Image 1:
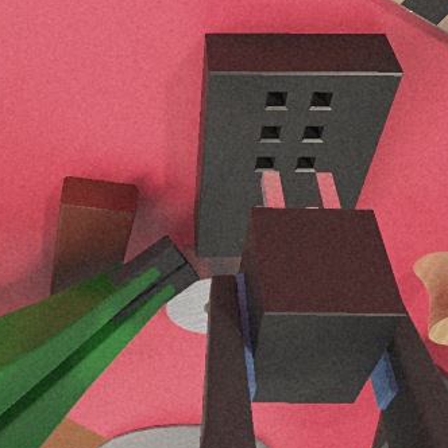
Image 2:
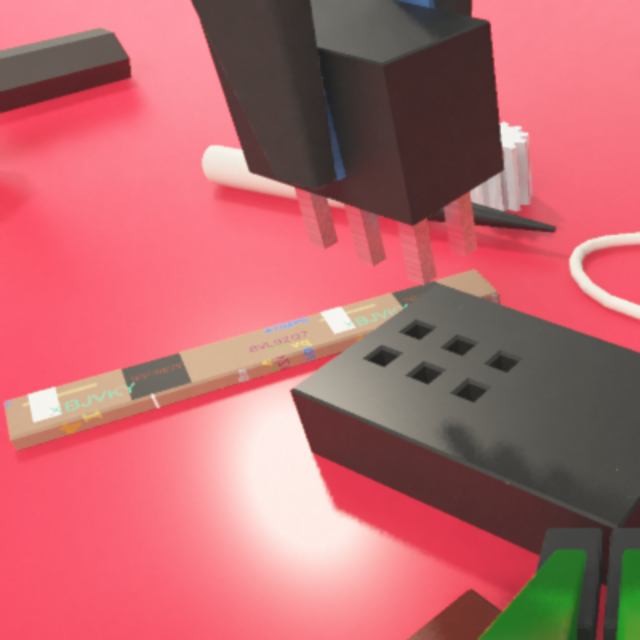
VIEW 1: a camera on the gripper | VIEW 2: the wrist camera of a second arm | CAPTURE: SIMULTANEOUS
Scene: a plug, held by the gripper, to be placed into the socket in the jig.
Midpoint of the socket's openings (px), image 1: (293, 134)
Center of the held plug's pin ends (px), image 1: (287, 211)
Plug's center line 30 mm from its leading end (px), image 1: (307, 322)
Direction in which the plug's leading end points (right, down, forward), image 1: [-0.01, -0.71, 0.71]
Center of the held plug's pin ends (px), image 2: (394, 246)
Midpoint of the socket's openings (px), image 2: (443, 358)
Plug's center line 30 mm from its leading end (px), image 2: (359, 80)
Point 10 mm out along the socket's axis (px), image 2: (436, 320)
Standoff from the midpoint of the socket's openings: 2.96 cm
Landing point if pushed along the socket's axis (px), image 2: (419, 371)
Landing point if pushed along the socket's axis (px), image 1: (271, 130)
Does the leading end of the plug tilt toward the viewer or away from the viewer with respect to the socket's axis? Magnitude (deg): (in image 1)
0°
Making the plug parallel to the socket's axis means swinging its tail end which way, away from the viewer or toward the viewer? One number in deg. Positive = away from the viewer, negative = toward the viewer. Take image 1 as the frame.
0
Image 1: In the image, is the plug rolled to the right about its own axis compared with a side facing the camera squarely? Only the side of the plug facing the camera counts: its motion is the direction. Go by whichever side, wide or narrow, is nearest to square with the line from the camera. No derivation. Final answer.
Yes
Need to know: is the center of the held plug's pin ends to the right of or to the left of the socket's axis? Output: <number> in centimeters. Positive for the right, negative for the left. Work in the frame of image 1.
-0.56
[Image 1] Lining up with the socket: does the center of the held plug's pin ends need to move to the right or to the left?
Right
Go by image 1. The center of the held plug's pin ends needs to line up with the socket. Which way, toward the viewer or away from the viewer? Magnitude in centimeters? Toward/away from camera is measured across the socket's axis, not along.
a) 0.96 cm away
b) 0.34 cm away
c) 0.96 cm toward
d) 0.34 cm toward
b
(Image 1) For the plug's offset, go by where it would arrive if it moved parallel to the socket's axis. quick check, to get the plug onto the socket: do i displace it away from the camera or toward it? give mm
away from the camera, 3.4 mm
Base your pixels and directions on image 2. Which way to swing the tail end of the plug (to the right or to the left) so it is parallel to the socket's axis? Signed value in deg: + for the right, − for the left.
+1
